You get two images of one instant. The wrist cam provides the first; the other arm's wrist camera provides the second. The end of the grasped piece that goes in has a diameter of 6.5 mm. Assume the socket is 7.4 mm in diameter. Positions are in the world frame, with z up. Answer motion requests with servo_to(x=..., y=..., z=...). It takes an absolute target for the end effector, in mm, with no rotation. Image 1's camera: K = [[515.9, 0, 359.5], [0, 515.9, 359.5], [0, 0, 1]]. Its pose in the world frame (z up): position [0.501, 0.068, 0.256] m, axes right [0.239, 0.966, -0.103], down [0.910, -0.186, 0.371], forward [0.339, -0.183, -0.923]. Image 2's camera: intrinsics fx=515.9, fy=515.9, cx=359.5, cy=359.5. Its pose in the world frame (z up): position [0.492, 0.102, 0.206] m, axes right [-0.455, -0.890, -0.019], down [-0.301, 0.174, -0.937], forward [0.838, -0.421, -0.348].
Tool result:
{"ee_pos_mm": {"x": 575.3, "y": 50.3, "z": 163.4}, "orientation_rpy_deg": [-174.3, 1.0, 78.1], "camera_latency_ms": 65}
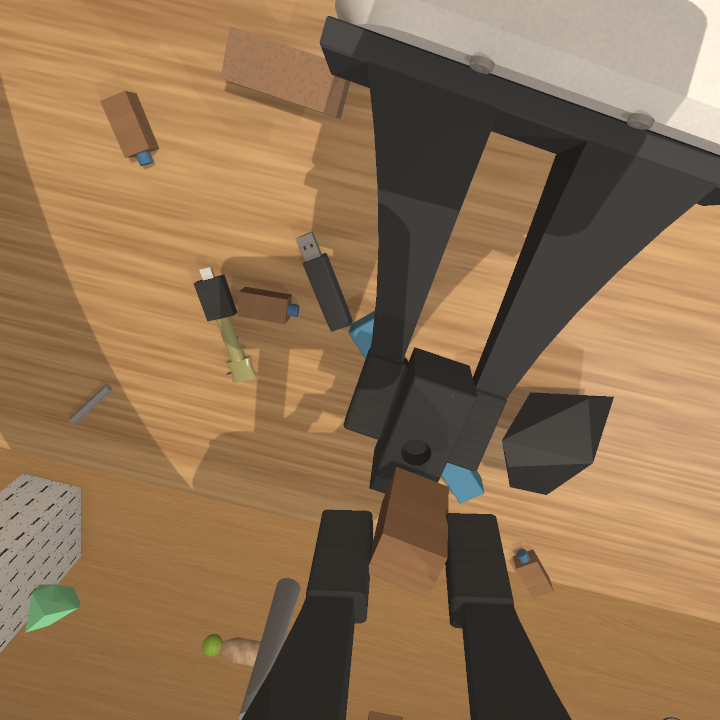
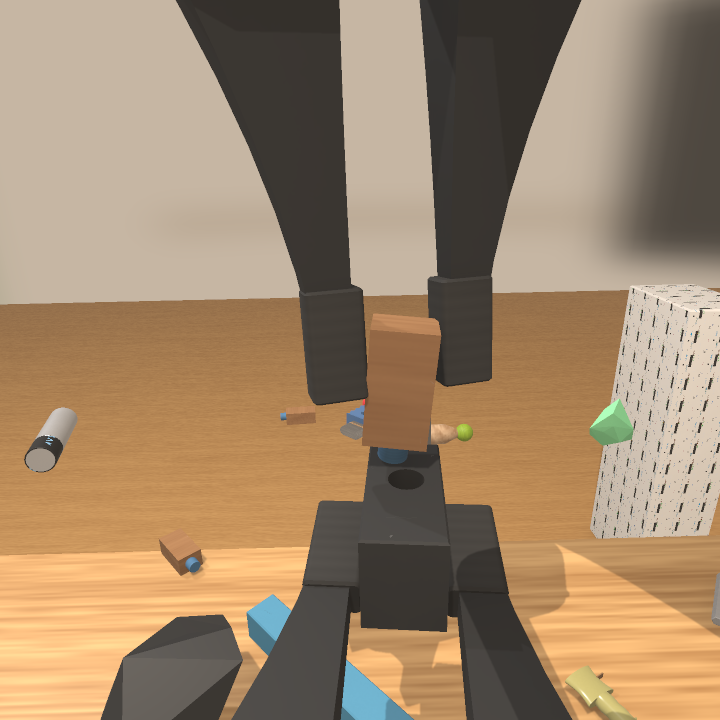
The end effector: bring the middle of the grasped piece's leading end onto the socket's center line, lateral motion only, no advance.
servo_to(x=567.2, y=51.9, z=163.4)
